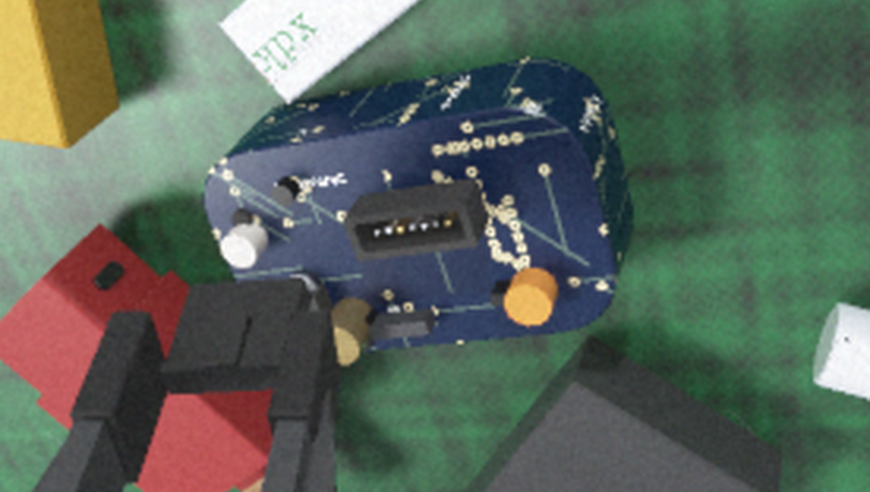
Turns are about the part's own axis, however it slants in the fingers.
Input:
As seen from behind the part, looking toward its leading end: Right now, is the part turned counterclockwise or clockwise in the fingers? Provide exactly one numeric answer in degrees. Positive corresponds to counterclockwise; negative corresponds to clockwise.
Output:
8

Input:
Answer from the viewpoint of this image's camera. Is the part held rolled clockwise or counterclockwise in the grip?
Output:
counterclockwise

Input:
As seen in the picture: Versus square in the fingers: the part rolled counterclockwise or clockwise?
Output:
counterclockwise

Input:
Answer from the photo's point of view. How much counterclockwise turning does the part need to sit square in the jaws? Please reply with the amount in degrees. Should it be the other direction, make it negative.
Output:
-8
